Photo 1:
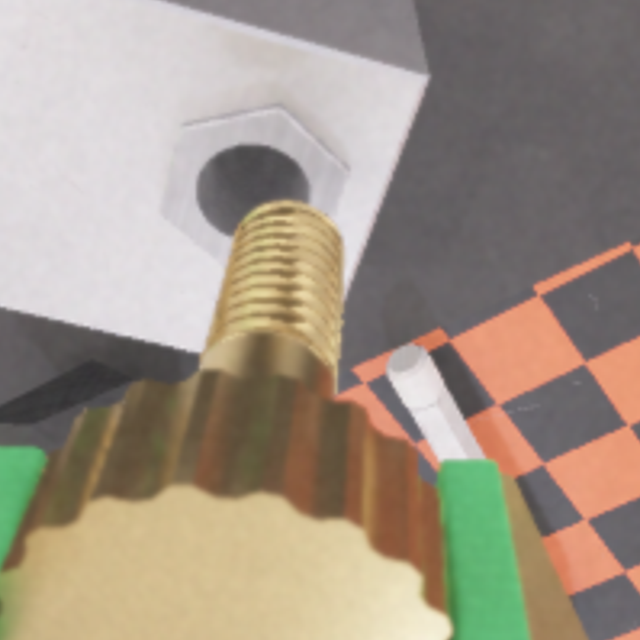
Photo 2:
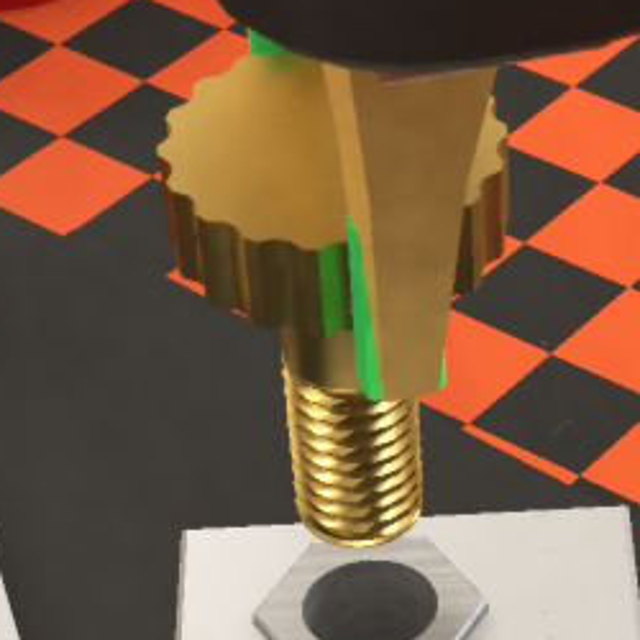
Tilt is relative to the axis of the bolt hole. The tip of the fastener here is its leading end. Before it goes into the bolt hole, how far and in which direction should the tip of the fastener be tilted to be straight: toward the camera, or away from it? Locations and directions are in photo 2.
2.9° toward the camera

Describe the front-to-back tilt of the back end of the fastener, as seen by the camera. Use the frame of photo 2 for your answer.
Leaning toward the camera

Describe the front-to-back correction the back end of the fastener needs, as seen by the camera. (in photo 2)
Leaning away from the camera

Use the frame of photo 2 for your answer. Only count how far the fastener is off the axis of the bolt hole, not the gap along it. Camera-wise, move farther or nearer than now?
Nearer

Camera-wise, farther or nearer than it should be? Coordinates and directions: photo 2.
Farther

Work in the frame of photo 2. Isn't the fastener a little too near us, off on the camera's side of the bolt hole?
No
